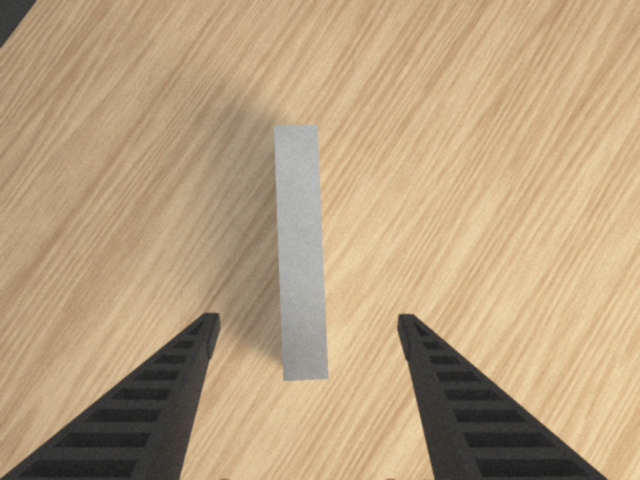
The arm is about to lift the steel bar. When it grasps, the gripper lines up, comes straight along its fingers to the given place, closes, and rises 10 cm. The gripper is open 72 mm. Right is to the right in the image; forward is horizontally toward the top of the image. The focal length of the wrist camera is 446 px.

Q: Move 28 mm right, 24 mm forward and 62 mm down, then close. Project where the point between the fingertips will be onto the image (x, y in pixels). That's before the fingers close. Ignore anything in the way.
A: [360, 266]

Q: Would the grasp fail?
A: Yes.

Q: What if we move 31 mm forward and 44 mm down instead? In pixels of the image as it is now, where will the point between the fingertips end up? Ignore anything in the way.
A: [309, 250]

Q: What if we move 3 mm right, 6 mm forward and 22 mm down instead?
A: [316, 303]

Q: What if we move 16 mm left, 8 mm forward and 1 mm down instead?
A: [270, 300]

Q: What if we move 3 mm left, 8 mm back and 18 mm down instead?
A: [301, 334]
